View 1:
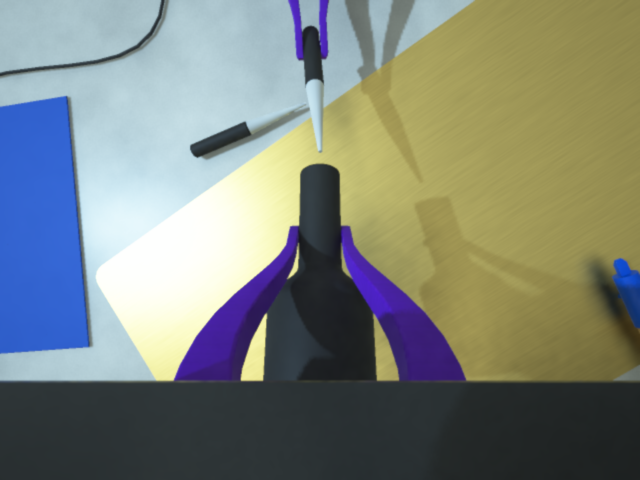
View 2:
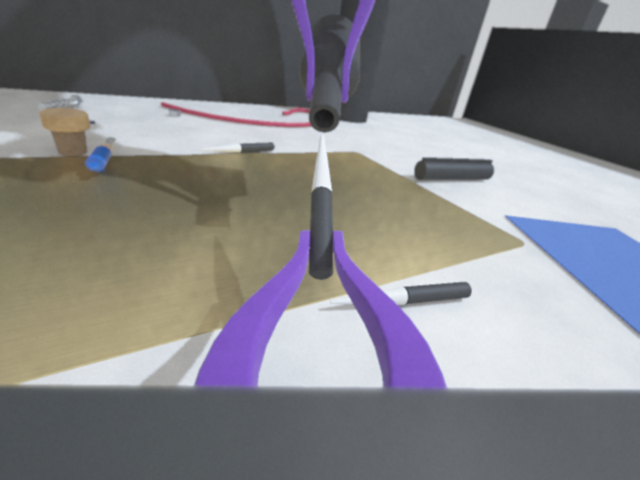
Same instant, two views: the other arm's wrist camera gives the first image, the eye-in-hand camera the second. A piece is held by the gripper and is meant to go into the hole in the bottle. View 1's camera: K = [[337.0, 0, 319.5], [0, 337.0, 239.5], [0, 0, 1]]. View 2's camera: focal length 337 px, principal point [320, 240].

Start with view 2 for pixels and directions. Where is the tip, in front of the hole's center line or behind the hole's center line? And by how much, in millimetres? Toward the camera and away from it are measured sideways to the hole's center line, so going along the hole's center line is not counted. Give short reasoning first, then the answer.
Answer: View 2: tip at [322, 136], hole at [324, 119]
View 1: tip at [320, 151], hole at [320, 173]
Let g be the gap along the axis, d the offset away from view 2's camera, and s the offset to the right in view 2
s ≈ 0.1 mm
In view 2 it looks 7.9 mm out along the axis: 0.49 g + 0.87 d = 7.9
In view 1 it looks 9.2 mm out along the axis: 0.86 g - 0.51 d - 0.05 s = 9.2
Solving: g = 12.1 mm, d = 2.3 mm
Final answer: 2.3 mm behind
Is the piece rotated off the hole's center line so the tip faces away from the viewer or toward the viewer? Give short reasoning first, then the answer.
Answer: If it were straight, the piece would be seen about 32° from end-on
It's seen about 37° from end-on
Its rear end leans 37 - 32 = 5° away from the viewer, so its tip points toward the viewer
Final answer: Toward
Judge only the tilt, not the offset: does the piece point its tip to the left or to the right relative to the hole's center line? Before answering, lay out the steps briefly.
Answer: Tip at [322, 136]
50 mm back along its center line: [321, 214]
If it were straight, that would be at [313, 207]
The difference has a component of 9.5 px to the right
At about 2.53 px/mm, that's 9.5 / 2.53 = 3.8 mm
Its rear end leans asin(3.8 / 50) = 4° that way, so its tip points to the left
Final answer: Left
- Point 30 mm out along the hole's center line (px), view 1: [320, 113]
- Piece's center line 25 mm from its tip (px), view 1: [316, 107]
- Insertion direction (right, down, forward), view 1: [0.00, 0.94, -0.34]
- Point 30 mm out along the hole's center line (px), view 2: [319, 154]
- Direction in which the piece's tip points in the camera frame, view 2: [0.01, -0.81, 0.58]
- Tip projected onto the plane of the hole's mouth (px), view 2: [323, 123]
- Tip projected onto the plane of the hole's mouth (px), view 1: [320, 176]
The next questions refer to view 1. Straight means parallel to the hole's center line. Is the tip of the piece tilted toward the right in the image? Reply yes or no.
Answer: yes
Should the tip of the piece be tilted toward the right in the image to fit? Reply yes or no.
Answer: no
